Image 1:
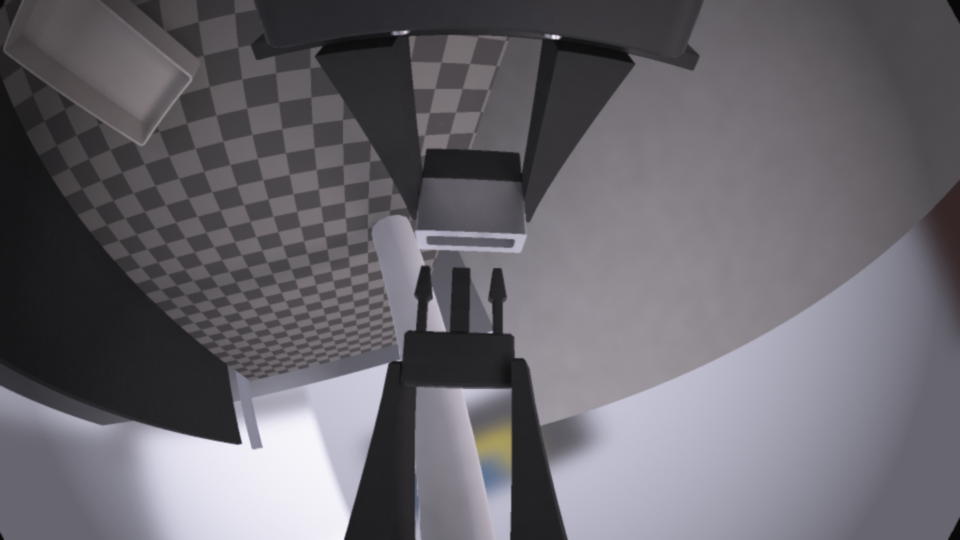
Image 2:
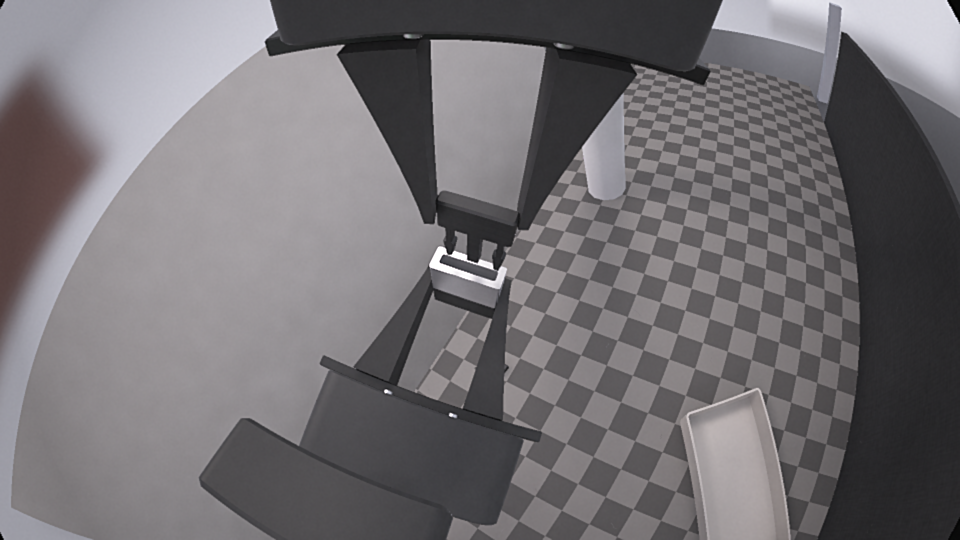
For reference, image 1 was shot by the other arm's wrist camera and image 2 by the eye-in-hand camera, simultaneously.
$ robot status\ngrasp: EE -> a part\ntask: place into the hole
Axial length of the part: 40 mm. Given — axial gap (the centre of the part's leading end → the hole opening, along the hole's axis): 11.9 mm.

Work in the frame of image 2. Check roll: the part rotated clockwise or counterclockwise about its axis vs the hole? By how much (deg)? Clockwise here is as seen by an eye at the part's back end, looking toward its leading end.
0°
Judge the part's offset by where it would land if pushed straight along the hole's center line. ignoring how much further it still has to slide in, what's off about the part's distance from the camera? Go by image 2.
it's too close
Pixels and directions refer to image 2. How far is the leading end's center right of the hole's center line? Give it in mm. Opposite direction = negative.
2.5
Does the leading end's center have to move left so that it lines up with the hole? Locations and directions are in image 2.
yes
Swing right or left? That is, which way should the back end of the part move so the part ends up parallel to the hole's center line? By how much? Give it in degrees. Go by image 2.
0°
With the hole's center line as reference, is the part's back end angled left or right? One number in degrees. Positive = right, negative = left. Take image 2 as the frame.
0
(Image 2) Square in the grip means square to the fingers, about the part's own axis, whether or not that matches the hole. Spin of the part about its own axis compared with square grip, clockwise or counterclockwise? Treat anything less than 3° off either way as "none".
clockwise
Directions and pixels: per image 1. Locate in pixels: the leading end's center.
(461, 270)
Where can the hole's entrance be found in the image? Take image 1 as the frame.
(470, 241)
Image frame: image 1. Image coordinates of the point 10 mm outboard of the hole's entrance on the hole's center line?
(469, 266)
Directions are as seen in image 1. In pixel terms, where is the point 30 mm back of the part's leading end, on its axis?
(458, 356)
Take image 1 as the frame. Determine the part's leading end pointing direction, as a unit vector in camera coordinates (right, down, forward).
[0.01, -0.90, 0.43]
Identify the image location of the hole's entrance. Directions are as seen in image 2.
(468, 267)
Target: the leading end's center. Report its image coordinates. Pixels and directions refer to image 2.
(473, 258)
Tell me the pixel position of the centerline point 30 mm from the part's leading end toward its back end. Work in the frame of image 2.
(476, 220)
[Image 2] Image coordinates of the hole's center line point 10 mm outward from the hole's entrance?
(468, 257)
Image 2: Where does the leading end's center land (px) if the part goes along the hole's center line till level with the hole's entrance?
(472, 270)
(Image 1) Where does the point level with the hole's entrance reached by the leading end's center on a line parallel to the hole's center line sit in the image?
(462, 240)
